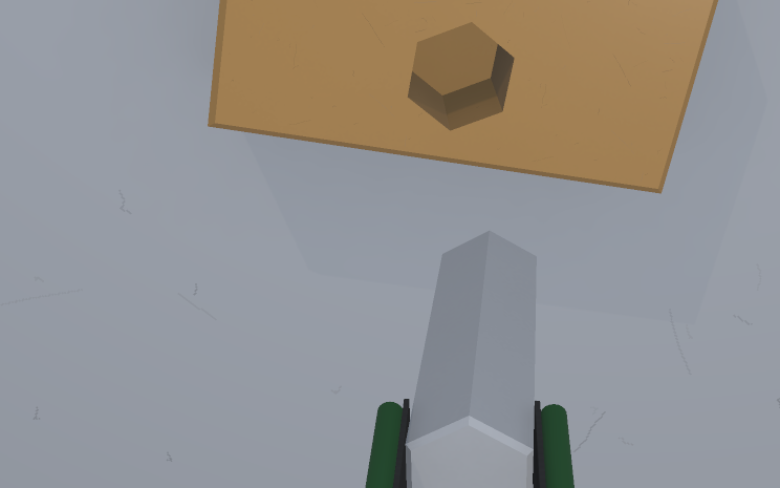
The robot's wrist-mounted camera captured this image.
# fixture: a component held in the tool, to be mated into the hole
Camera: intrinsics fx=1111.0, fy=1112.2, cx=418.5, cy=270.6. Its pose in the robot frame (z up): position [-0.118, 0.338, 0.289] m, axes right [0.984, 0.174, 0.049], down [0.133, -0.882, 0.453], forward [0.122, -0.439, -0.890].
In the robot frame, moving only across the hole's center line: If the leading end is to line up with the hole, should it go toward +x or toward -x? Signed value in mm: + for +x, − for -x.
-7.2
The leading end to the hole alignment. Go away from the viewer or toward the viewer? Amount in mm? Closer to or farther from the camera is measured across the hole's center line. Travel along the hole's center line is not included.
26.3 mm toward
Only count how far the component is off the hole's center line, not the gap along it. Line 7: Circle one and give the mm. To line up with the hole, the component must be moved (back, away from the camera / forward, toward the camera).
Forward, toward the camera, 26.3 mm
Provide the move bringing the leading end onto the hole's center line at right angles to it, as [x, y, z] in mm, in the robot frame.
[-7.2, 25.6, 0.0]
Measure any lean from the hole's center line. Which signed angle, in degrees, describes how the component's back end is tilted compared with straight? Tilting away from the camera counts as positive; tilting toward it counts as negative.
-3°
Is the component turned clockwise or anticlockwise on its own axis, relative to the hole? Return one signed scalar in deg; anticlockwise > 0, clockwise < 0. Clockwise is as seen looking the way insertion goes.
11
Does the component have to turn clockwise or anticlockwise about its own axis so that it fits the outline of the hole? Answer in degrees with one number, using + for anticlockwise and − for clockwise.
-11
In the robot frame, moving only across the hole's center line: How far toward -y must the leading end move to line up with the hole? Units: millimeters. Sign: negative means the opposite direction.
-25.6
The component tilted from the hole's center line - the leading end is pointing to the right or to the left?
Right
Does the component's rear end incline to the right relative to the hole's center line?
No
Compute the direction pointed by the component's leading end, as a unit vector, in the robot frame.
[0.15, 0.01, -0.99]
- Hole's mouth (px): [460, 77]
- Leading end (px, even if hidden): [489, 277]
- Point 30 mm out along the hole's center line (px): [474, 128]
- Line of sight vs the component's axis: 26°
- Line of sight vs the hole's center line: 18°
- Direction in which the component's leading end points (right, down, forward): [0.10, -0.44, 0.89]
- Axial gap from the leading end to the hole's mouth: 35.7 mm
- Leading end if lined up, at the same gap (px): [478, 140]
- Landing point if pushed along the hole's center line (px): [471, 199]
